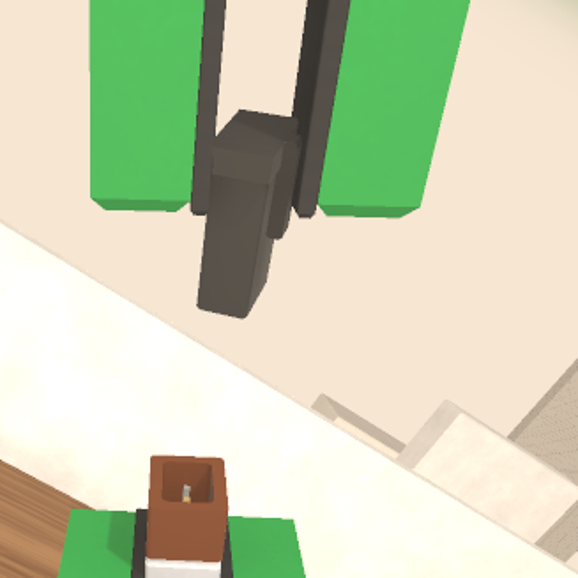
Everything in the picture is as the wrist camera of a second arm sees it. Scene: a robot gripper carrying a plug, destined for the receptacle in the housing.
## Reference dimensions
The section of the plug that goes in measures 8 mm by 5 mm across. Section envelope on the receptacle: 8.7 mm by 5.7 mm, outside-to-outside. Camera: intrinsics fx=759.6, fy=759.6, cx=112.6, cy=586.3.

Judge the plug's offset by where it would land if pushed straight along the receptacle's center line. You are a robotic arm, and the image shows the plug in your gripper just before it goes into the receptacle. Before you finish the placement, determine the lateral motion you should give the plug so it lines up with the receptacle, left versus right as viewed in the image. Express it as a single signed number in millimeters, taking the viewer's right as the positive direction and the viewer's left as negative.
-3 mm

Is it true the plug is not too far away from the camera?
No

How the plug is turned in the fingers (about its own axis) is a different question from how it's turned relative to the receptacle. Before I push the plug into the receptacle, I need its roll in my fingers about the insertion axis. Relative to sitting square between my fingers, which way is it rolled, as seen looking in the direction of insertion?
Clockwise

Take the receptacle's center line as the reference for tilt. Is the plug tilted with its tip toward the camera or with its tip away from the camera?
It's tilted 10° with its tip away from the camera.

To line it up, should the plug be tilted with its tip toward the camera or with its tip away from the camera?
Tilt it 10° with its tip toward the camera.

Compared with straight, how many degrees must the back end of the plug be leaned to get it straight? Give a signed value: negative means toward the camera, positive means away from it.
+10°

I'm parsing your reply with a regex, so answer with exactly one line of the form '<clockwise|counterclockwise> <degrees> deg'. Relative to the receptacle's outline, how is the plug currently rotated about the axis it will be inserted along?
clockwise 18 deg

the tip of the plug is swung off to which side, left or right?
left
